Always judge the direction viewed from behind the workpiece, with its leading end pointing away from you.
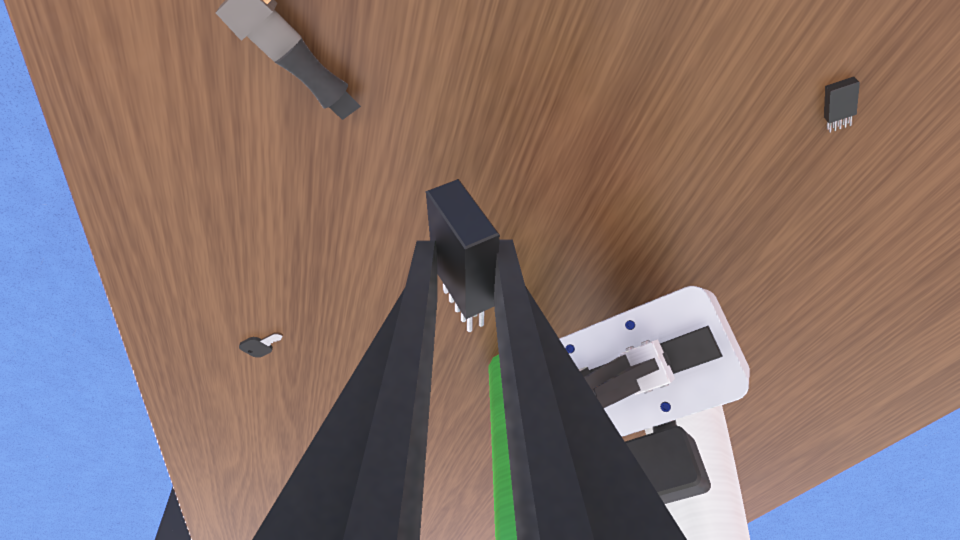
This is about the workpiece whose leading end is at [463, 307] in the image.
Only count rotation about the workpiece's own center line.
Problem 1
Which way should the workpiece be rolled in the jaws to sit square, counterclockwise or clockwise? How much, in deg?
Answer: 27° clockwise
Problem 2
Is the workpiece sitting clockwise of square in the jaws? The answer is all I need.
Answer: no
